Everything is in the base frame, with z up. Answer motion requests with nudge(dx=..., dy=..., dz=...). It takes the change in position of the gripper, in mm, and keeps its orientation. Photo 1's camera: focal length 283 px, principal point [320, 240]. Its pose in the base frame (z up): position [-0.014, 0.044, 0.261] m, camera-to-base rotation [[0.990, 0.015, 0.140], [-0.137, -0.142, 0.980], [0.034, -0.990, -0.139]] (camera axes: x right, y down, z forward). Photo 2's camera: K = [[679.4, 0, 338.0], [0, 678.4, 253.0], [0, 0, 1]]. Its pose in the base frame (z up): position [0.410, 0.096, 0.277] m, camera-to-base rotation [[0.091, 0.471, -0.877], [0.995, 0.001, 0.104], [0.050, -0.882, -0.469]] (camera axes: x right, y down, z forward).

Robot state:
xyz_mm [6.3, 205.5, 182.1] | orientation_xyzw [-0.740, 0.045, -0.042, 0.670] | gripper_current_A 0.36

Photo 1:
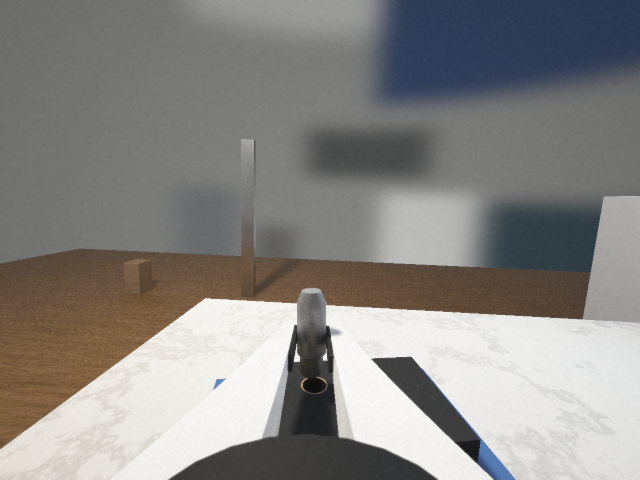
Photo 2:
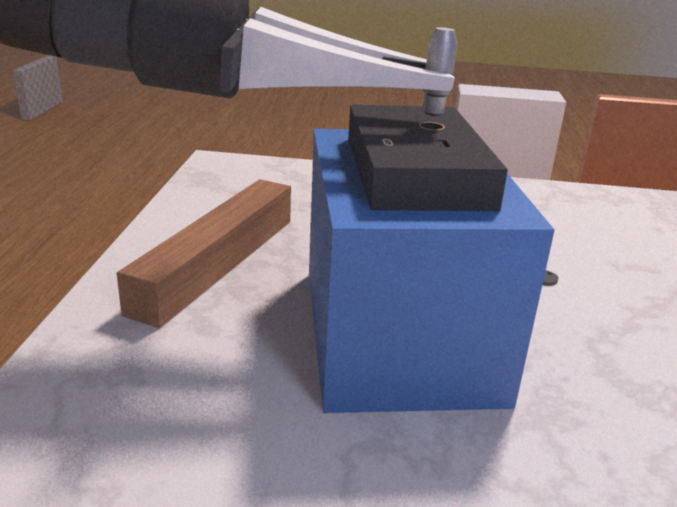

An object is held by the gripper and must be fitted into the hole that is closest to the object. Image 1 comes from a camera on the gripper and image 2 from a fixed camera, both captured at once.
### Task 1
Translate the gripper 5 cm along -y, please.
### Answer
nudge(dx=0.0, dy=-50.0, dz=0.0)
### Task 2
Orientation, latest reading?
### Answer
[-0.740, 0.045, -0.042, 0.670]
